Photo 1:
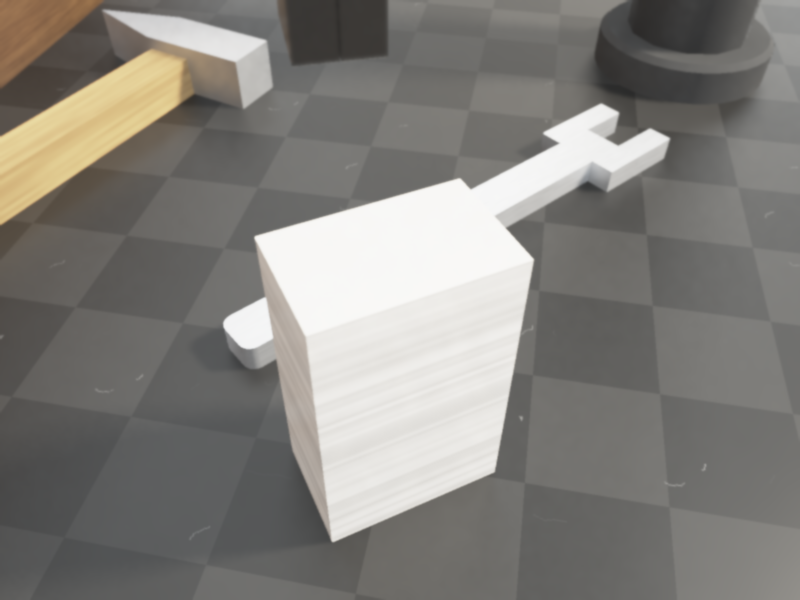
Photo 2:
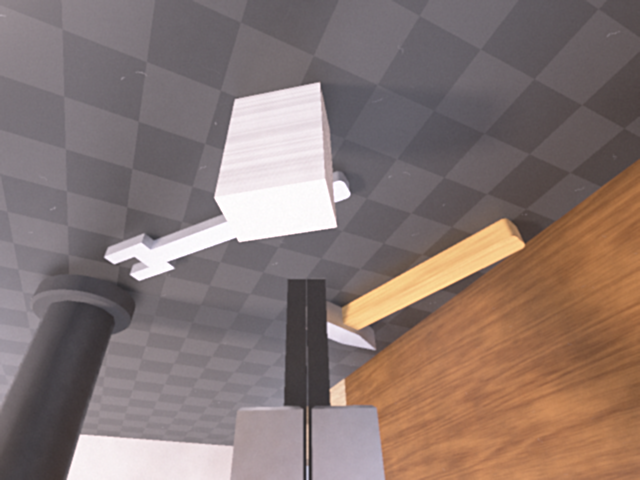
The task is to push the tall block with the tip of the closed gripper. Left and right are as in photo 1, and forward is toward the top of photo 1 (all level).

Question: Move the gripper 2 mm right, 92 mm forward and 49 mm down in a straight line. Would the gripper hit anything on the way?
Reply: No.
